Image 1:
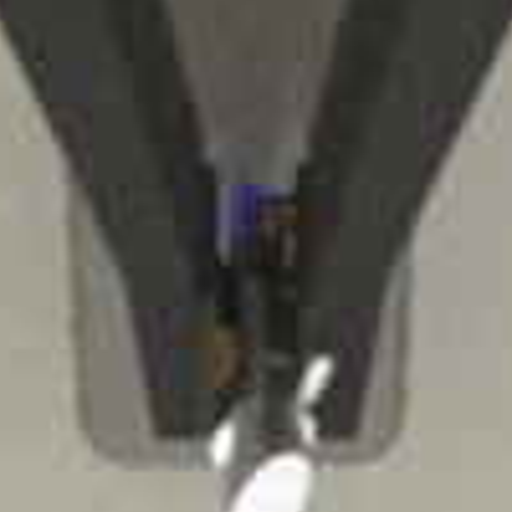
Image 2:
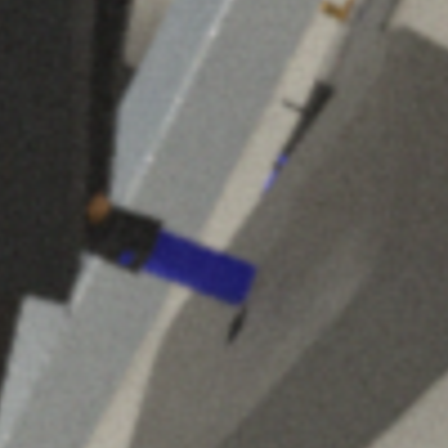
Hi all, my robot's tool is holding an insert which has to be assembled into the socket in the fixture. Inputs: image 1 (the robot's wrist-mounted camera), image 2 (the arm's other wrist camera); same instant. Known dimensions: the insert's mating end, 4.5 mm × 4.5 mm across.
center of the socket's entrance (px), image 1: [285, 213]
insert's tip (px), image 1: [248, 198]
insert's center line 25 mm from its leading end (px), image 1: [254, 287]
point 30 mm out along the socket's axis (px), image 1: [294, 302]
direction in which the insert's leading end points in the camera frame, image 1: [-0.03, -0.46, 0.89]
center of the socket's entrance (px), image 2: [236, 325]
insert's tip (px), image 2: [247, 287]
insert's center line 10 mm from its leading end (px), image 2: [172, 257]
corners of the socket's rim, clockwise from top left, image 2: [249, 299], [242, 329], [223, 352], [230, 322]
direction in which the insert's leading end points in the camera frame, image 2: [0.93, 0.36, -0.04]
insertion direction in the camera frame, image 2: [0.90, 0.43, 0.01]
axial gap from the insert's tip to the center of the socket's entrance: 0.4 mm
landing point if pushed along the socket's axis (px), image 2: [250, 288]
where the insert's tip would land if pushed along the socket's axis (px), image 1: [248, 197]
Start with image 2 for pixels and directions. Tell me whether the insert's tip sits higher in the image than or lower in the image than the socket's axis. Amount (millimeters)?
4.9 mm higher
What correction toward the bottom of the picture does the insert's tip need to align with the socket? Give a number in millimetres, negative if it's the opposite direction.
4.9
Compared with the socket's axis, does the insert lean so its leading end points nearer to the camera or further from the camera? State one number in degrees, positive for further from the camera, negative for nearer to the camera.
-2.9
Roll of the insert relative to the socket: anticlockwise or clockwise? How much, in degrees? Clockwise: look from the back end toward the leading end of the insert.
Unclear from this view: somewhere between 31.0 degrees clockwise and 4.0 degrees anticlockwise. I'd look again from closer, or from another side.
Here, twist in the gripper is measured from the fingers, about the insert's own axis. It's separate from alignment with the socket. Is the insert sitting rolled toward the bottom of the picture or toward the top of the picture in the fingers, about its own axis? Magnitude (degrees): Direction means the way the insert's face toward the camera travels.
Can't tell exactly from this view: probably between 5.0 degrees up and 30.0 degrees down. A closer look or another angle would help.
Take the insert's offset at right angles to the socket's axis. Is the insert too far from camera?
Yes
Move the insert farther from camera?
No
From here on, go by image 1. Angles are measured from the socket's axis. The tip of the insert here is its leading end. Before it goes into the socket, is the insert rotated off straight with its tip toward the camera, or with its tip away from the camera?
It's rotated with its tip toward the camera.
